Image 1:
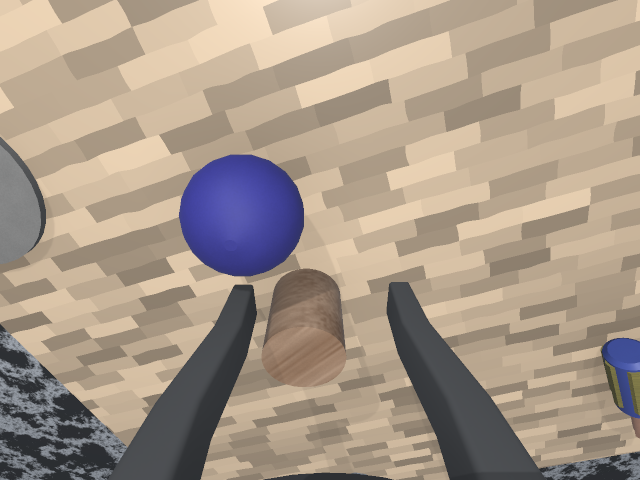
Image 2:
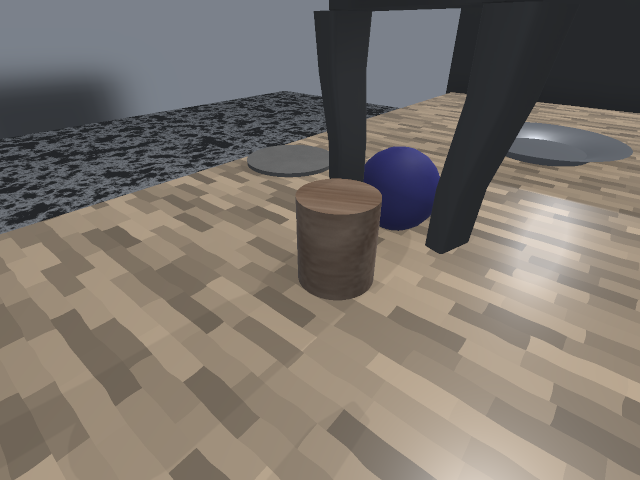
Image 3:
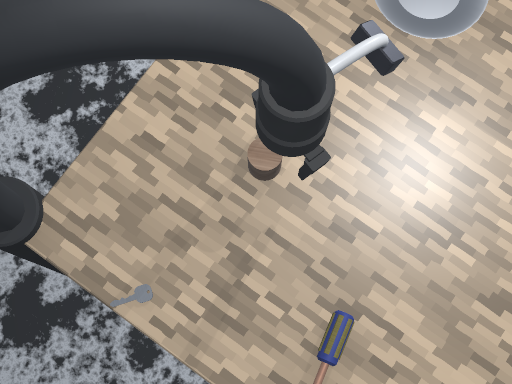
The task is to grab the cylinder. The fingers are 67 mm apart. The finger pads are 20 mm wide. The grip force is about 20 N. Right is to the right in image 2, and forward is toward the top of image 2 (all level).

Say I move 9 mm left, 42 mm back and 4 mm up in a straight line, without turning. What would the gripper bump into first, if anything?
The cylinder
